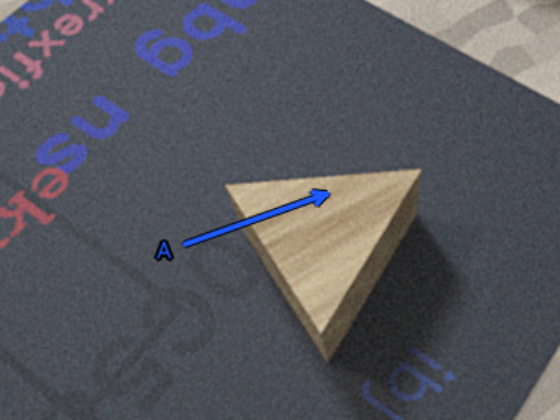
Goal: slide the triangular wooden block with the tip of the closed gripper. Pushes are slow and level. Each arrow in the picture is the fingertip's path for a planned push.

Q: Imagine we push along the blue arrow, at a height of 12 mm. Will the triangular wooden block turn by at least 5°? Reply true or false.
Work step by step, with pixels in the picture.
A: The push goes from [185, 244] to [326, 194].
In the picture, it goes mostly right.
The center of mass is at [326, 246].
The push's line passes above the center of mass.
Pushing right, above the center of mass, turns it clockwise.
Answer: true
